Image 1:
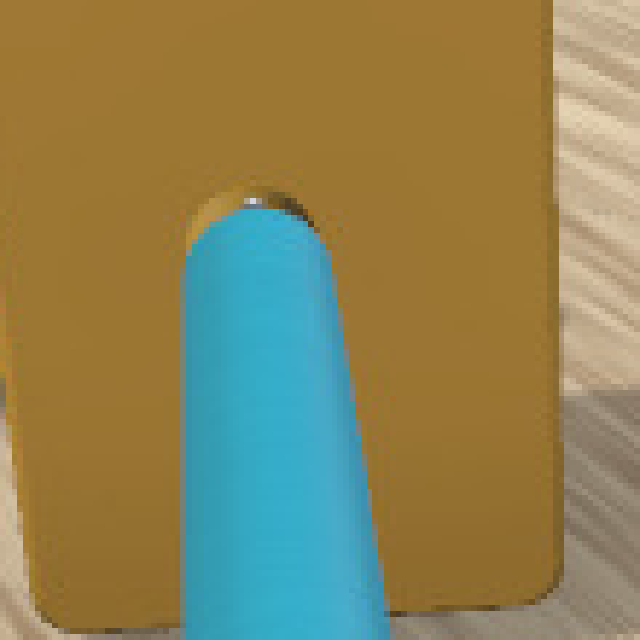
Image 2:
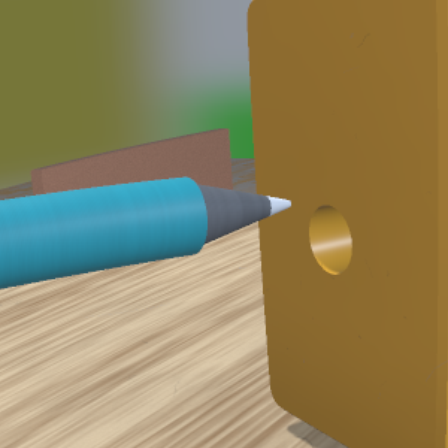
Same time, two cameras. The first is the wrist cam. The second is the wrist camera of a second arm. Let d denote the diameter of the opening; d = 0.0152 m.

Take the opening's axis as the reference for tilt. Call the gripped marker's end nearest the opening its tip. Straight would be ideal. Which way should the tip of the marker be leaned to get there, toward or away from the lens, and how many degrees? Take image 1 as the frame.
Toward the lens, 4°

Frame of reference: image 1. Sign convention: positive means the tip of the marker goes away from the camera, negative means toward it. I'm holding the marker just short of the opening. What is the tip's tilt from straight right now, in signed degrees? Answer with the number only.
4

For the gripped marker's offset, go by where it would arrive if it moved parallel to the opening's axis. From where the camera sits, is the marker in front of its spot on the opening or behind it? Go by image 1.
in front

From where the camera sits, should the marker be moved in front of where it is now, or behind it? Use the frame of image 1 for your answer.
behind
